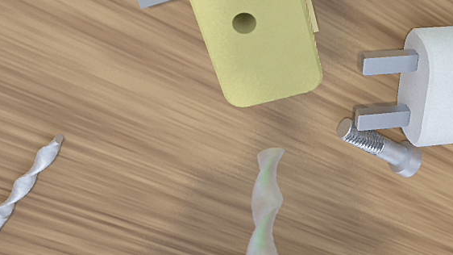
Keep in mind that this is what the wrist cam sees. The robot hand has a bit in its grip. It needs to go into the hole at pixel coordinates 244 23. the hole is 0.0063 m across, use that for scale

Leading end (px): [270, 153]
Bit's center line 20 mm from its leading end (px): [264, 230]
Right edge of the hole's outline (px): [256, 22]
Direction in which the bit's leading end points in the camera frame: [0.00, -0.50, 0.86]
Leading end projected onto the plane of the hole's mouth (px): [261, 33]

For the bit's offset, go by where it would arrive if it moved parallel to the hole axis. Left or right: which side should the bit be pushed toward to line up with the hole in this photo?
left

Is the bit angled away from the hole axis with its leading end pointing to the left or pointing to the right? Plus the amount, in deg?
Right, 5.8°

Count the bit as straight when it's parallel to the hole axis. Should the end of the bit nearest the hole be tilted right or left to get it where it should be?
left

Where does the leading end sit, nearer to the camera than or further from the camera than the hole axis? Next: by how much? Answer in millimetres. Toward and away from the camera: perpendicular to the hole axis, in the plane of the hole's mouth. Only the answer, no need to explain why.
Further, 3.3 mm
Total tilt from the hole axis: 5.8°
